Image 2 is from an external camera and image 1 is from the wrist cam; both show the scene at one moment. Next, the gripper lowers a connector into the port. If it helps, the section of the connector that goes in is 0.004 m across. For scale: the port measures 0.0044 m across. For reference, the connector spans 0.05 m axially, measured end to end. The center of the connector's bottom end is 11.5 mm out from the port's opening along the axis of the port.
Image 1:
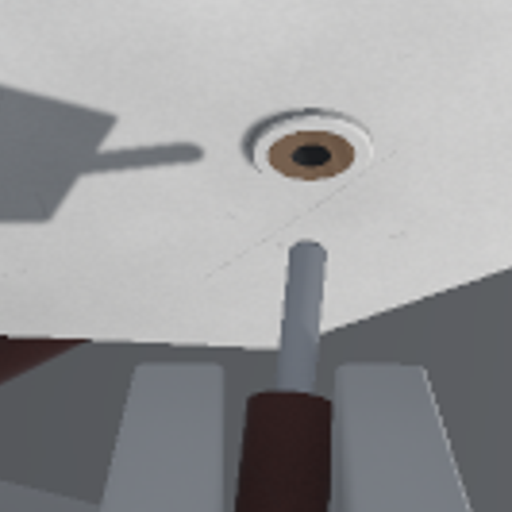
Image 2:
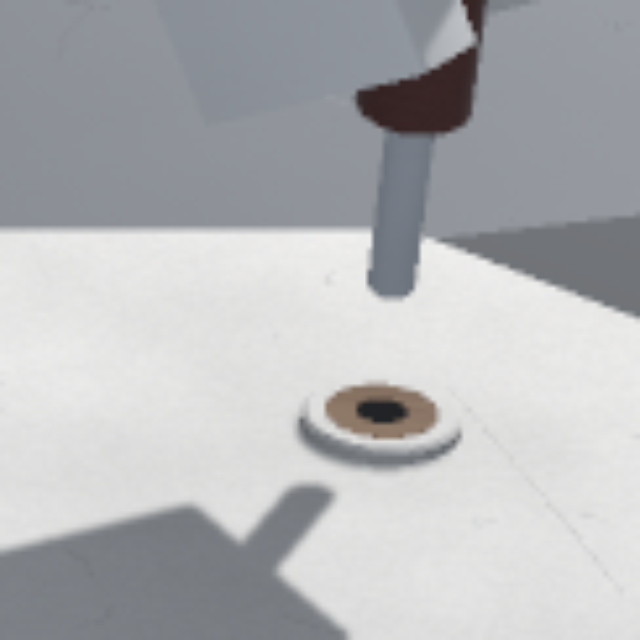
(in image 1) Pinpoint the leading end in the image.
(308, 246)
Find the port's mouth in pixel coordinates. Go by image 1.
(311, 155)
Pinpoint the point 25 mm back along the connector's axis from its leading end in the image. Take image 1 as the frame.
(285, 472)
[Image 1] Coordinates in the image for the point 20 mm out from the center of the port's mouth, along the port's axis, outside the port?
(316, 315)
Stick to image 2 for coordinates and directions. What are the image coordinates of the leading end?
(390, 290)
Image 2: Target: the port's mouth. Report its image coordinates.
(382, 411)
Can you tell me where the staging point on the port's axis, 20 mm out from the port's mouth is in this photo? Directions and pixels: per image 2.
(398, 193)
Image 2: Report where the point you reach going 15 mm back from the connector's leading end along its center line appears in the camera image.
(409, 135)
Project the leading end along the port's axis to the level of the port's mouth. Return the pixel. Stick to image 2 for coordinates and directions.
(381, 414)
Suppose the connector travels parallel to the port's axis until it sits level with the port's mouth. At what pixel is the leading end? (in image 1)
(306, 157)
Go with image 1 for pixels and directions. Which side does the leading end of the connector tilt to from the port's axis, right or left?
Right
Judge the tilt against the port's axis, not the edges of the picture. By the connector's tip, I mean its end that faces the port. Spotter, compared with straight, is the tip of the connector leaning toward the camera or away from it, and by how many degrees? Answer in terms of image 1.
Toward the camera, 5.8°
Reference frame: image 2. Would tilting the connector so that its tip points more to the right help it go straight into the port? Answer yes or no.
yes
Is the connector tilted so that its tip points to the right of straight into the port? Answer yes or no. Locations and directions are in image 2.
no
